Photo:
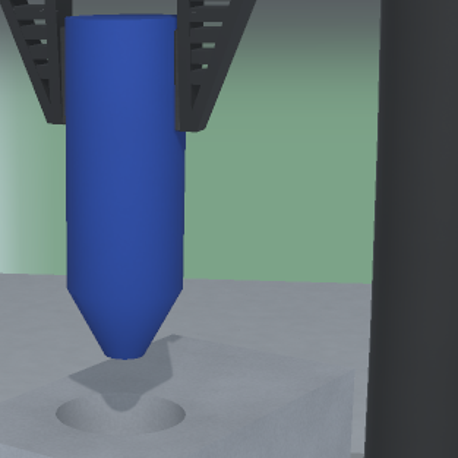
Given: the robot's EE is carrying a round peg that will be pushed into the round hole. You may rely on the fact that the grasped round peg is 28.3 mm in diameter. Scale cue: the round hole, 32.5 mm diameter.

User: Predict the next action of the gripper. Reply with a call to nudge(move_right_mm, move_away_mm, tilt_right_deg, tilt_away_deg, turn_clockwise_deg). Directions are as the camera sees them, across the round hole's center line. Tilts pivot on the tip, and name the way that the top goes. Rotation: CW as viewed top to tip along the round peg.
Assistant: nudge(-0.9, 0.1, 0, 0, 0)
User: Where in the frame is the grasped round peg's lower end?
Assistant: [124, 353]
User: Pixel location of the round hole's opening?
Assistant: [120, 413]
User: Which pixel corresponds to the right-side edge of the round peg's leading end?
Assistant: [144, 354]
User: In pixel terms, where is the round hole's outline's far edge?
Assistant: [120, 392]
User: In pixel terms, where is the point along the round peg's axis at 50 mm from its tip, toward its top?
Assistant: [125, 151]
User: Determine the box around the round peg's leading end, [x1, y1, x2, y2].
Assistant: [104, 348, 144, 359]
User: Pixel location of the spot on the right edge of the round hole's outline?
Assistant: [185, 413]
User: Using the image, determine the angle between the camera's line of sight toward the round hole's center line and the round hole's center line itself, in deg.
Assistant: 71°
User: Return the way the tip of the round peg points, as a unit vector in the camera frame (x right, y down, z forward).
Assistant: [0.01, 0.96, 0.28]
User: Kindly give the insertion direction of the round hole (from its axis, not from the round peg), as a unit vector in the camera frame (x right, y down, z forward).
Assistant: [0.02, 0.96, 0.28]
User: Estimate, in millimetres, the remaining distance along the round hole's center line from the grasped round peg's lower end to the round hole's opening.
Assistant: 15.5 mm
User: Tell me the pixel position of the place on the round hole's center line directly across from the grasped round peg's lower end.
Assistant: [120, 353]
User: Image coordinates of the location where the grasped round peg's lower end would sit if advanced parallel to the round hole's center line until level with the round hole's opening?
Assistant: [124, 413]
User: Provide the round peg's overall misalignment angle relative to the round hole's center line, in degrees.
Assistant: 0°
